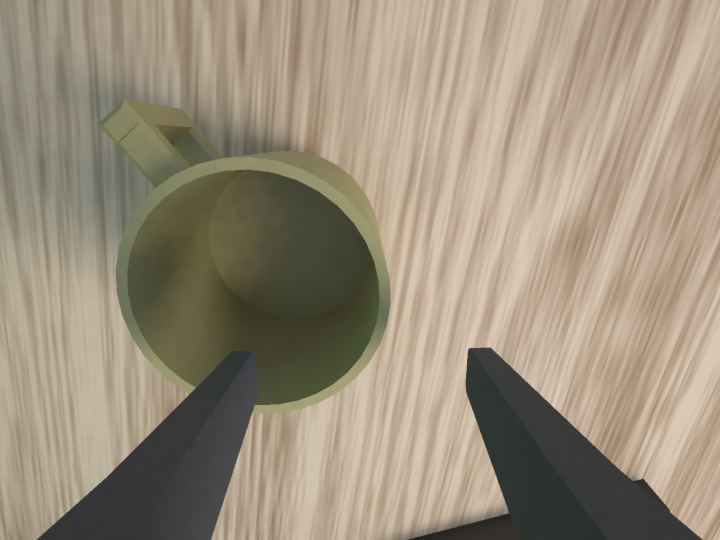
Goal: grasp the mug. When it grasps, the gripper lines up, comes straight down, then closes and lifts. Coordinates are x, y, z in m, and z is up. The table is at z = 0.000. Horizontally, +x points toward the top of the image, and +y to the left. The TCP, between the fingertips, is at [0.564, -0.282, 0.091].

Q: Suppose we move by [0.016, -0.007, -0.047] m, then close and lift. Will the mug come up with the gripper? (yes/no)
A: yes

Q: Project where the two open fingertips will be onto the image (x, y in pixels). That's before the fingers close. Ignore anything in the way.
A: [300, 271] and [458, 269]

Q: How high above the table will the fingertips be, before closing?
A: 0.044 m

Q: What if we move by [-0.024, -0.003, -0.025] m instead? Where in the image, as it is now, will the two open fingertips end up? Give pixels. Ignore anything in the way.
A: [285, 390] and [452, 388]

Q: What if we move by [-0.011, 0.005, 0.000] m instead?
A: [242, 401] and [446, 398]

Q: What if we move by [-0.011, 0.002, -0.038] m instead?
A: [277, 343] and [435, 341]

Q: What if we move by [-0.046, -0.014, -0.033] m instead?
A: [319, 426] and [472, 424]

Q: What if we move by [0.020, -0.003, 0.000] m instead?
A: [262, 308] and [483, 304]

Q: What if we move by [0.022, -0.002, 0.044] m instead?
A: [201, 396] and [554, 391]

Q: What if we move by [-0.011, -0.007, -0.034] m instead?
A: [298, 348] and [459, 345]

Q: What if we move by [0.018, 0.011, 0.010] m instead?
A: [200, 329] and [440, 325]
